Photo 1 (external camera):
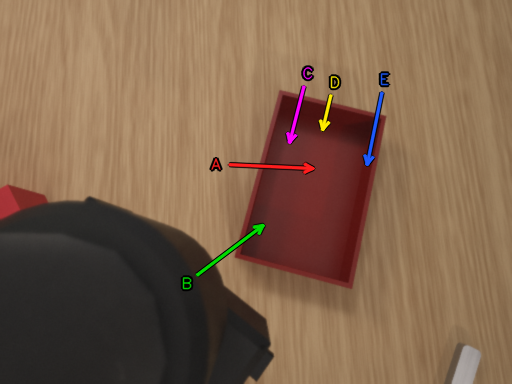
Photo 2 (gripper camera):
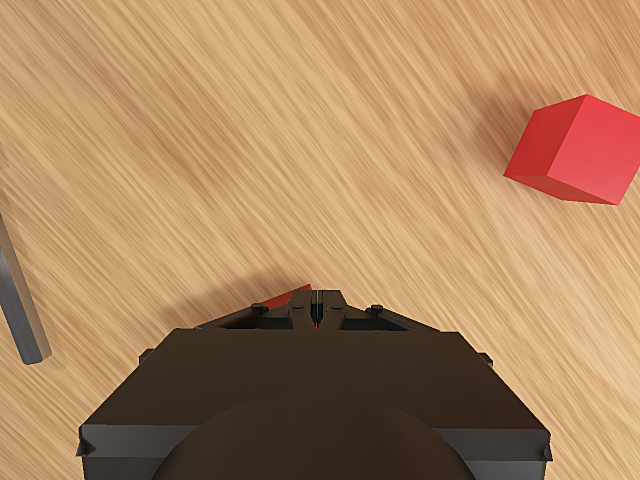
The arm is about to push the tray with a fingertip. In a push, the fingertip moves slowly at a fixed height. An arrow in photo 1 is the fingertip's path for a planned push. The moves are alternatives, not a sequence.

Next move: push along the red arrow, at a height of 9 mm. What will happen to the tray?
It slides, and turns clockwise by about 25° (seen from above).

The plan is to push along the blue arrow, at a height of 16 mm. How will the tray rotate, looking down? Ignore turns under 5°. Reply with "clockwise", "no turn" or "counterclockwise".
clockwise
